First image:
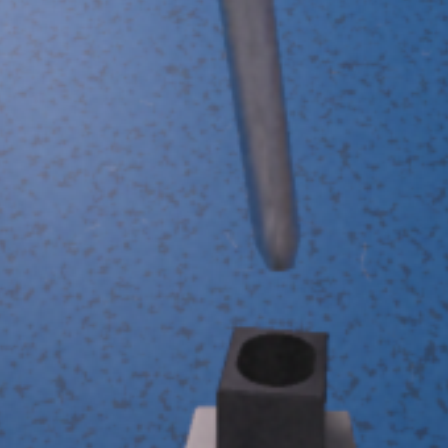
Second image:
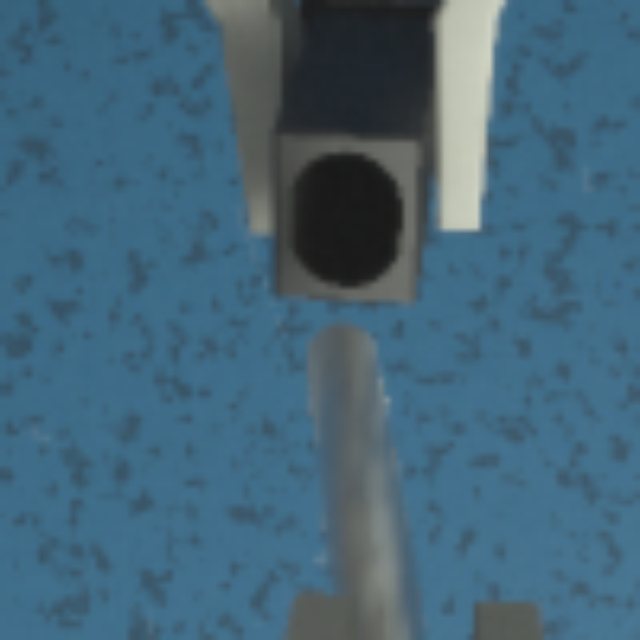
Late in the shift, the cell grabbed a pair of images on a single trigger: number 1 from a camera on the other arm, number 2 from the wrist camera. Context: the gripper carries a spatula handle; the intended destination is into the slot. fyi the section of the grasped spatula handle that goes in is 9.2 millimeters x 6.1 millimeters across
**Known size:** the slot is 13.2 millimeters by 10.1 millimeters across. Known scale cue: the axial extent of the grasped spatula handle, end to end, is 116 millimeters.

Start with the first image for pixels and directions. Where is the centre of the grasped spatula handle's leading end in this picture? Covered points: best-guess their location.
(280, 262)

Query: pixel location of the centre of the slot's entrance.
(276, 358)

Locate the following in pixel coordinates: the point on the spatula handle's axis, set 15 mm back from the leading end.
(266, 151)

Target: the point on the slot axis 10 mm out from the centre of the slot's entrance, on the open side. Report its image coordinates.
(279, 289)

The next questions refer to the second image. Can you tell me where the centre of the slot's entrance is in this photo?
(346, 220)

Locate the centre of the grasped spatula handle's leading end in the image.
(339, 350)

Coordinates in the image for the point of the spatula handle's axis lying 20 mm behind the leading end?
(357, 466)

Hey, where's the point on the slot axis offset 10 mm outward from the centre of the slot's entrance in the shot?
(335, 266)

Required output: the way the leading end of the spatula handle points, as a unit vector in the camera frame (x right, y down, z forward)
[-0.09, -0.50, 0.86]

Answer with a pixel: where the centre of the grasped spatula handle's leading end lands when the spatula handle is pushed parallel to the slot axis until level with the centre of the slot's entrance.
(349, 301)

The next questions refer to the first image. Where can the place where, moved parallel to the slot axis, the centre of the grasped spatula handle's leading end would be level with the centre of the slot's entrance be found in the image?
(277, 328)

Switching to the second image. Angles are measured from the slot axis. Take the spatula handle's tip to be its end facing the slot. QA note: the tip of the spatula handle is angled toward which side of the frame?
Left

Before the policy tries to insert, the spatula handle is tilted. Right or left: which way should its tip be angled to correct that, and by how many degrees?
Right, 9 degrees

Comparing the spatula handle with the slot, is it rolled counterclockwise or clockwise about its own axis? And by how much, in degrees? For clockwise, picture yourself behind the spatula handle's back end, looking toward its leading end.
5 degrees counterclockwise

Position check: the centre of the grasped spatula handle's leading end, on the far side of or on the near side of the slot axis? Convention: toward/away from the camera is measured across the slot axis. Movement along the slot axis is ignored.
Far side

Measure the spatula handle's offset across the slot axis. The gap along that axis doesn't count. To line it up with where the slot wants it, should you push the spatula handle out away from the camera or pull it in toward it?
Pull in

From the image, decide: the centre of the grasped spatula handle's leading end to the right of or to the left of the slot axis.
Right

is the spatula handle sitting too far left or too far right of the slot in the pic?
too far right
